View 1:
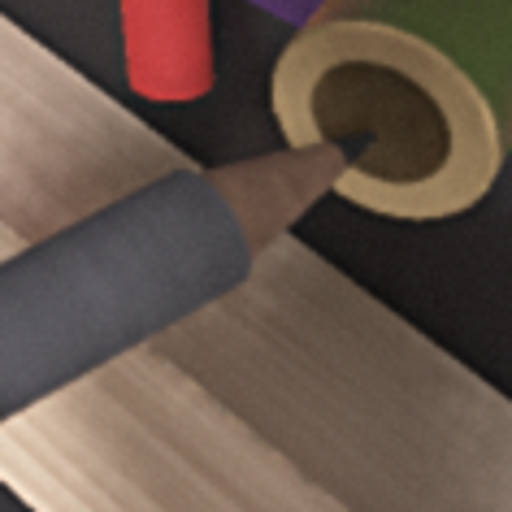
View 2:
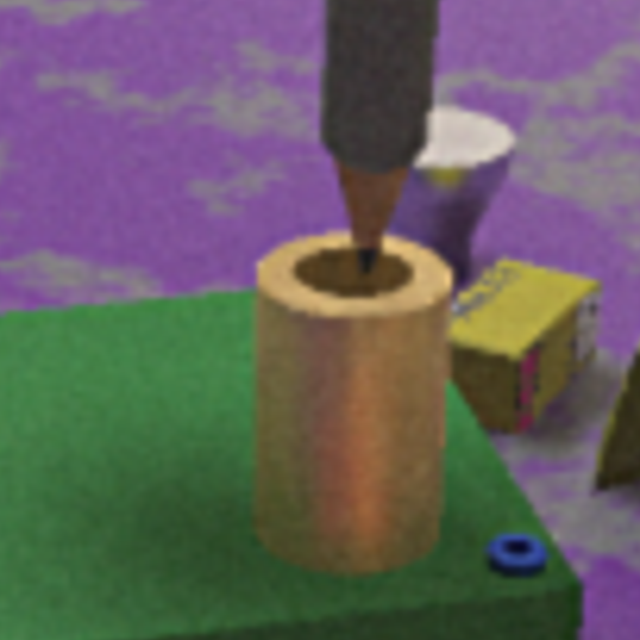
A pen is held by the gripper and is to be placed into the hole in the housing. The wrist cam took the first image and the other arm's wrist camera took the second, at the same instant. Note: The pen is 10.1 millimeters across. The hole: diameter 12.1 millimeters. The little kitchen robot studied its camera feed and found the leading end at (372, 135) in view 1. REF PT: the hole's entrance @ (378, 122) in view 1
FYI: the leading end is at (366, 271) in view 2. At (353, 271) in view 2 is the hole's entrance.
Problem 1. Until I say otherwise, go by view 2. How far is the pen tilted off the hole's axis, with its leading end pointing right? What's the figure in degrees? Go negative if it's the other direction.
-1

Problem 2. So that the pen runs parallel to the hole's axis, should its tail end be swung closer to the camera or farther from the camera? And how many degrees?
Farther, 23°

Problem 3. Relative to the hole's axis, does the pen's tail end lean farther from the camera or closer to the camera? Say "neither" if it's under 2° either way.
Closer

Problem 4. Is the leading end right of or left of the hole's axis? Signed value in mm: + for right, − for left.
1.2

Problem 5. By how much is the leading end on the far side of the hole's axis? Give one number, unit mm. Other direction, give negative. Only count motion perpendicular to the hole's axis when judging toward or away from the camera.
-0.5

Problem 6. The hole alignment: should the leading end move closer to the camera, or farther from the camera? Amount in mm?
Farther, 0.5 mm
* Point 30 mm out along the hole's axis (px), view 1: (236, 330)
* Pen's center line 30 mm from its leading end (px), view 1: (102, 284)
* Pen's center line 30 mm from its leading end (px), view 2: (379, 46)
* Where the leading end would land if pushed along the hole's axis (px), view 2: (366, 274)
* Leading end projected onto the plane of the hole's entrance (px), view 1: (374, 133)

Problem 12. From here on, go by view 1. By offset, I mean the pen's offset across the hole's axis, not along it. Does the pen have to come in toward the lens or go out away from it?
in
